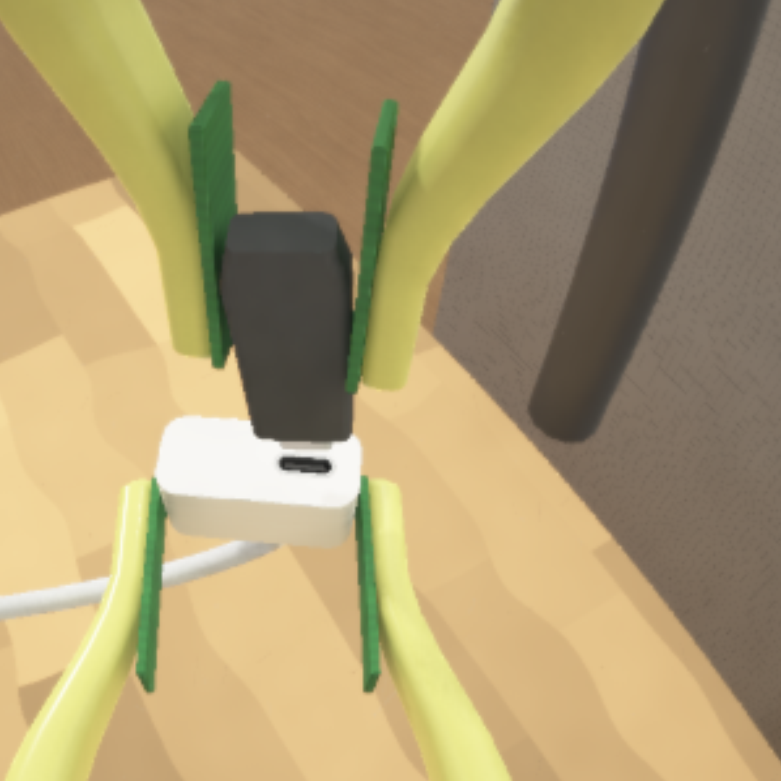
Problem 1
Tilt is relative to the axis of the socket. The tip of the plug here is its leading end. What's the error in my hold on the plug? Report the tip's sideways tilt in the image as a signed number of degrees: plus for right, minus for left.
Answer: 5°

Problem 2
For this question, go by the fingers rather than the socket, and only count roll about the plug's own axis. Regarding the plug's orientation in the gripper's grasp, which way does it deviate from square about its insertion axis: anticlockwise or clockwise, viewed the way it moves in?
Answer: Anticlockwise

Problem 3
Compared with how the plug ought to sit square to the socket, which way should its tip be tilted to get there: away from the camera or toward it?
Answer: Toward it

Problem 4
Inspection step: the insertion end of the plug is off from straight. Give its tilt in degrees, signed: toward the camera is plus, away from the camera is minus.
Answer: -2°

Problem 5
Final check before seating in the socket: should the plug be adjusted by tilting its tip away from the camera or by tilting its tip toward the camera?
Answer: It should be adjusted by tilting its tip 2° toward the camera.
